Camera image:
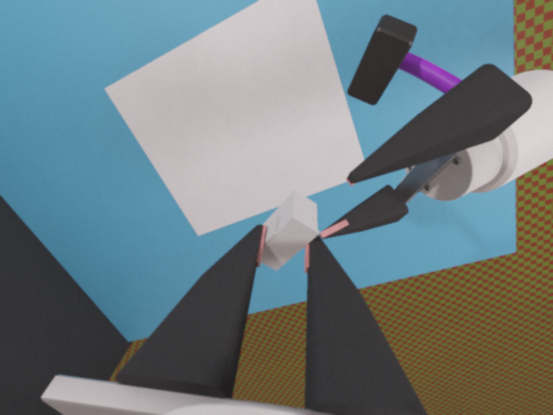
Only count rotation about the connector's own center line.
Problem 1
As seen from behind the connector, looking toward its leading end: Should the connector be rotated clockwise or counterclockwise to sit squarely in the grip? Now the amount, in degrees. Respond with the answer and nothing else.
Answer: Counterclockwise, 31°

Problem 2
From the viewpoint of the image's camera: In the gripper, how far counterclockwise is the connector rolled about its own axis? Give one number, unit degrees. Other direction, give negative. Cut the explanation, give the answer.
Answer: -31
